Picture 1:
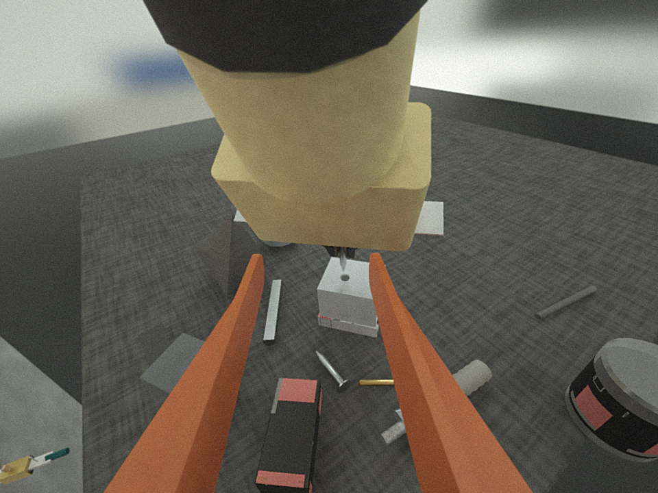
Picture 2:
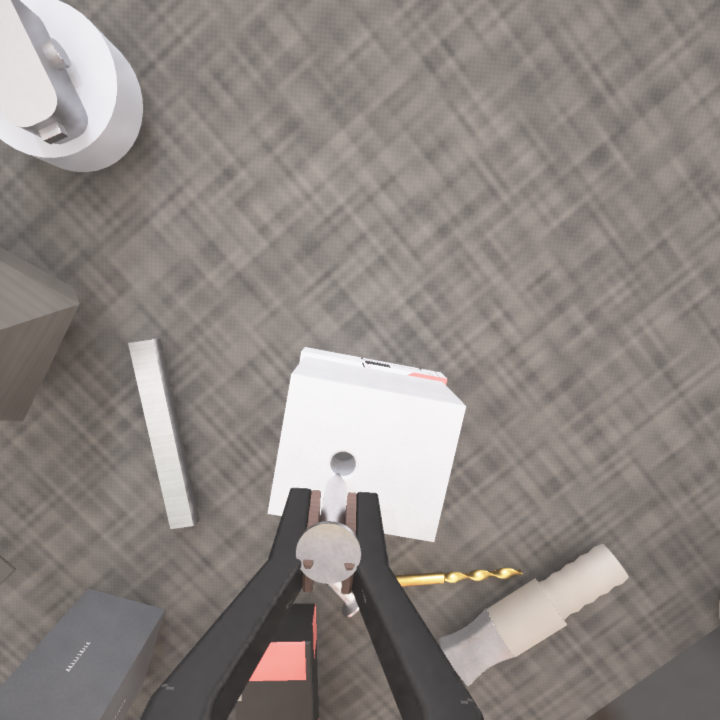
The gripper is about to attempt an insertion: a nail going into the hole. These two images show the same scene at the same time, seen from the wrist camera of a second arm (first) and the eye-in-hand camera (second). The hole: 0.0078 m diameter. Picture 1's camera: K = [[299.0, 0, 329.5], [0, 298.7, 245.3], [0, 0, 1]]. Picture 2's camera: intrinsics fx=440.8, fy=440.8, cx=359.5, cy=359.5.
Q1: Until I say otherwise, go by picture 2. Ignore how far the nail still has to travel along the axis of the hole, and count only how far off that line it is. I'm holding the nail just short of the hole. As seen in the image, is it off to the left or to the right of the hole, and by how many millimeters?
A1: To the left, 1.3 mm

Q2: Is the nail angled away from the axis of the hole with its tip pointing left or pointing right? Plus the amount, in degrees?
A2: Right, 1°
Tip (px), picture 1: [343, 271]
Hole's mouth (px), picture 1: [345, 277]
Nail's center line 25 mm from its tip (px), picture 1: [342, 248]
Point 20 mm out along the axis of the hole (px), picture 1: [344, 260]
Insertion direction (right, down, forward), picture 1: [0.05, 0.79, 0.61]
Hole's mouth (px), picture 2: [343, 465]
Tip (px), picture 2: [337, 474]
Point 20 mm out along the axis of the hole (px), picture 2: [341, 495]
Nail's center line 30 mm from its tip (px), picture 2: [331, 531]
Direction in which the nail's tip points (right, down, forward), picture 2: [0.00, -0.15, 0.99]
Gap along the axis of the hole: 7.3 mm
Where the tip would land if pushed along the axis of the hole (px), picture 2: [338, 464]
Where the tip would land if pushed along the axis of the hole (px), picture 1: [343, 277]
